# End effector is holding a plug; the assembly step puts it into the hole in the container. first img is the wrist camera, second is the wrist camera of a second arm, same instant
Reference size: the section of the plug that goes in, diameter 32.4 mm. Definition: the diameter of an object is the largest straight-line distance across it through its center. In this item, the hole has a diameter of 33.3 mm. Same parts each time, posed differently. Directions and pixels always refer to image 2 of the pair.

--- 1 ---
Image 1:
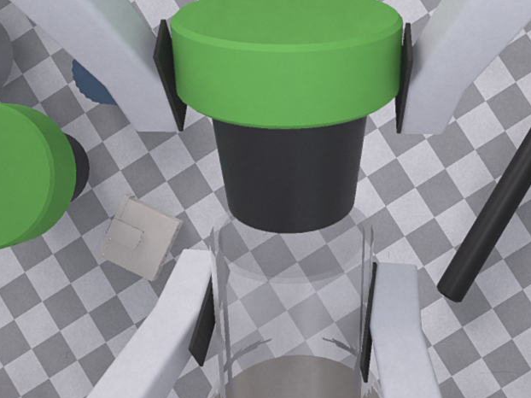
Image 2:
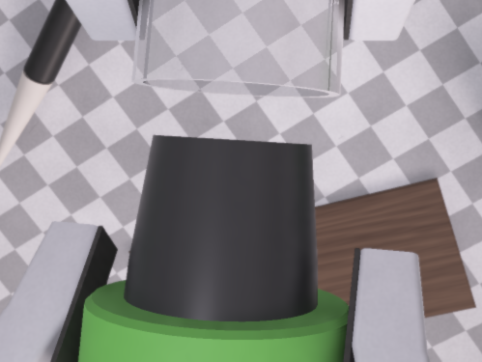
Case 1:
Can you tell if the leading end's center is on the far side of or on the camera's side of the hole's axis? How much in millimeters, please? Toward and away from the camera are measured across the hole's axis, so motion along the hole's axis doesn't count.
0.0 mm
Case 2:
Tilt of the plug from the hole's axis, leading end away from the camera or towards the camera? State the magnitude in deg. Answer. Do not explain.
0°
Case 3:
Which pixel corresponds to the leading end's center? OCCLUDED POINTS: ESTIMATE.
(233, 139)

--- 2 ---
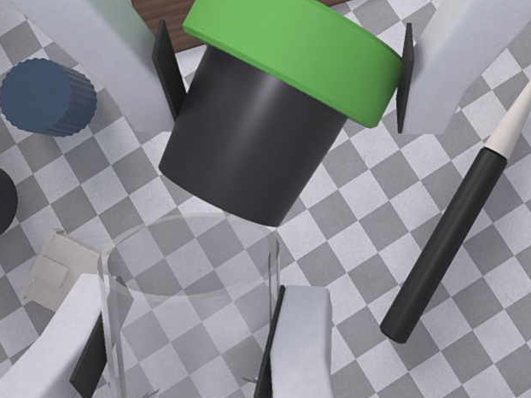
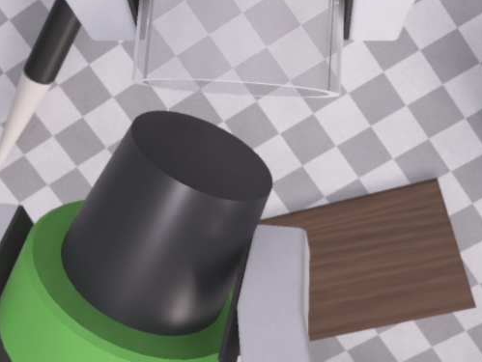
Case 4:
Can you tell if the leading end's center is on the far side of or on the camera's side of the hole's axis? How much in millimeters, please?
far side, 4.5 mm
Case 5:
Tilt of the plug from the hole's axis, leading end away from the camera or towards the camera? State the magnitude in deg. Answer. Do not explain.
towards, 25°
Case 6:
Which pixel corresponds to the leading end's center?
(203, 152)

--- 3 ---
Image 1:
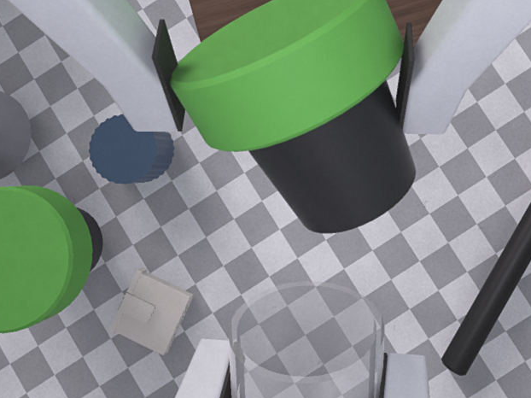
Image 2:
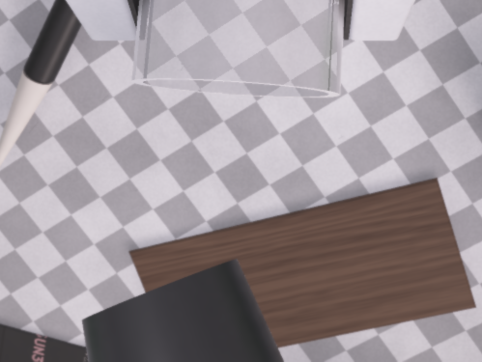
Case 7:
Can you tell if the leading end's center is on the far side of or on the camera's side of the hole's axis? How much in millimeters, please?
far side, 4.5 mm
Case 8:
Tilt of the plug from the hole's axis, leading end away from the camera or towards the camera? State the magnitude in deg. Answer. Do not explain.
away, 12°
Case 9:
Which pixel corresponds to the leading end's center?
(161, 288)
